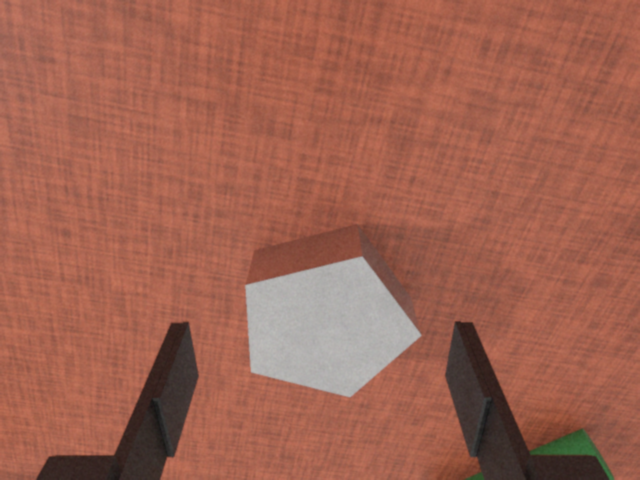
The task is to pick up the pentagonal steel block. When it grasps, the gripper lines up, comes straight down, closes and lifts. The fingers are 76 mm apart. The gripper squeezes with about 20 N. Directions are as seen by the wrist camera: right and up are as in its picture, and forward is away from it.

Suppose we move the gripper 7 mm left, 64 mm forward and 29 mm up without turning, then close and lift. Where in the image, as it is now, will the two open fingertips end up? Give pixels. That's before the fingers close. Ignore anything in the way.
(219, 247) and (393, 247)

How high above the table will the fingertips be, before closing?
15 mm

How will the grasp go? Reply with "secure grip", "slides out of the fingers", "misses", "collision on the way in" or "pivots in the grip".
slides out of the fingers

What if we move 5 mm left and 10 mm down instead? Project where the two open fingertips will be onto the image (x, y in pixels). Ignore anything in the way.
(176, 382) and (430, 381)

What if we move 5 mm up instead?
(194, 333) and (449, 333)

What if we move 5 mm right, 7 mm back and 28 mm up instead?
(205, 255) and (474, 254)

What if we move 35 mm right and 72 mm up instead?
(312, 108) and (567, 107)

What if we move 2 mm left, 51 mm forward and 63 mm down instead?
(223, 474) and (409, 474)
